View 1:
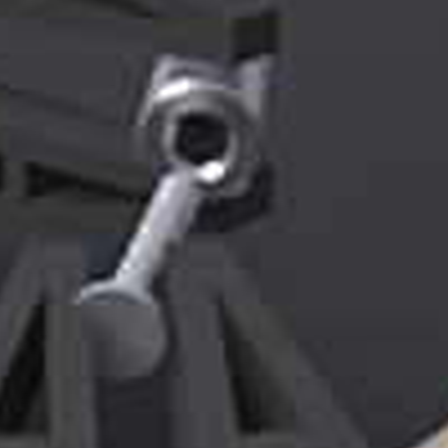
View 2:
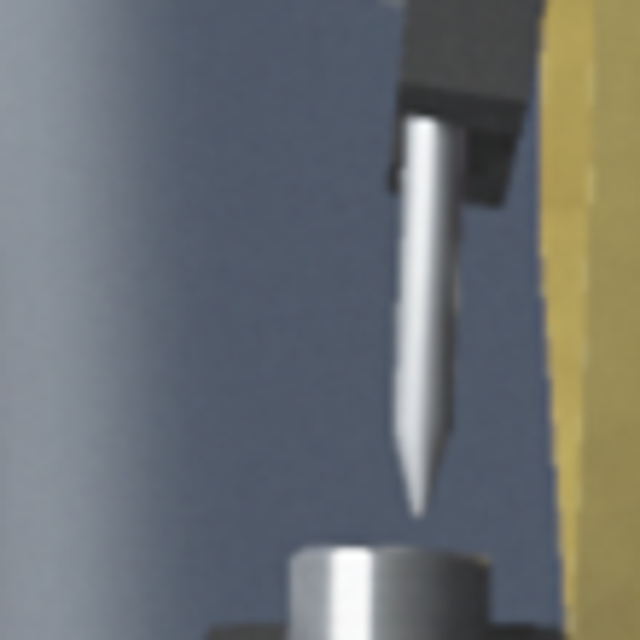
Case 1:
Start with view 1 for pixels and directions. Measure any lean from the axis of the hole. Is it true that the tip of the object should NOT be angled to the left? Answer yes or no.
no
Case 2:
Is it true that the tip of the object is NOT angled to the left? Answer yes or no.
yes
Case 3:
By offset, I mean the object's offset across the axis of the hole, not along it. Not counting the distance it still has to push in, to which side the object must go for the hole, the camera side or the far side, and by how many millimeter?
To the camera side, 1.5 mm.
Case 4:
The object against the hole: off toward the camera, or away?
away
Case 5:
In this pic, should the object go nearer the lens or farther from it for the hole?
Nearer
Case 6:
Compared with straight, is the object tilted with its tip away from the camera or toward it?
It's tilted with its tip toward the camera.
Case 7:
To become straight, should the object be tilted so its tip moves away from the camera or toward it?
It should be tilted so its tip moves away from the camera.
